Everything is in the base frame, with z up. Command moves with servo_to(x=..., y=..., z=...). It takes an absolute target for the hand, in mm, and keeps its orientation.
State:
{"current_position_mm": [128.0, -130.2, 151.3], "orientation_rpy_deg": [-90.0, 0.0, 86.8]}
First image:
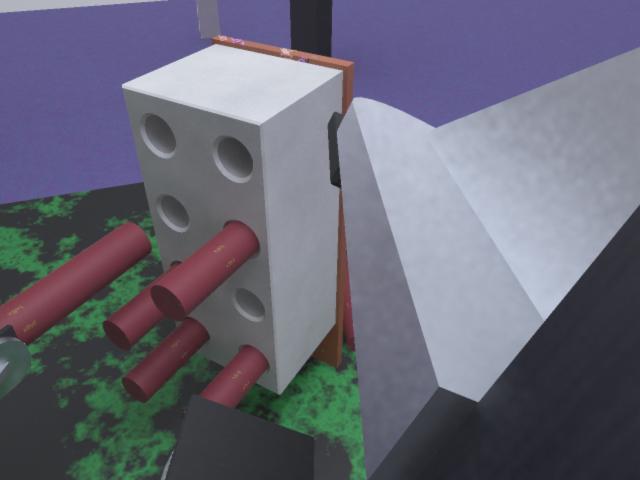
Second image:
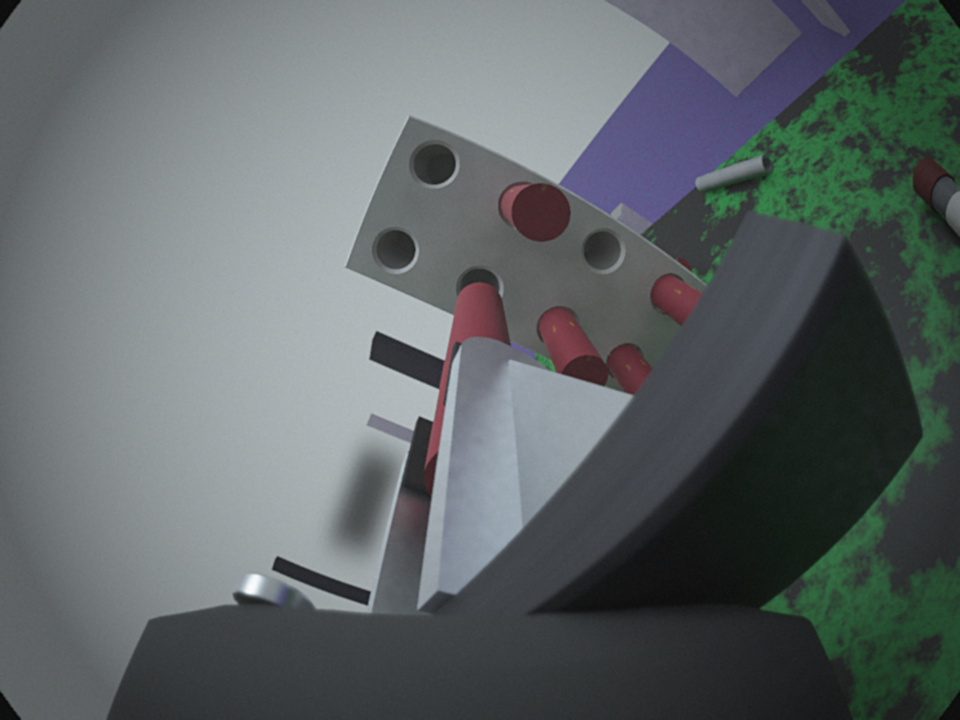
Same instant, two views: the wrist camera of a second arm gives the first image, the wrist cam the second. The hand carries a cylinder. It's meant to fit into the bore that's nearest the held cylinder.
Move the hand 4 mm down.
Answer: servo_to(x=128.0, y=-130.2, z=147.3)
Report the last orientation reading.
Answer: [-90.0, 0.0, 86.8]
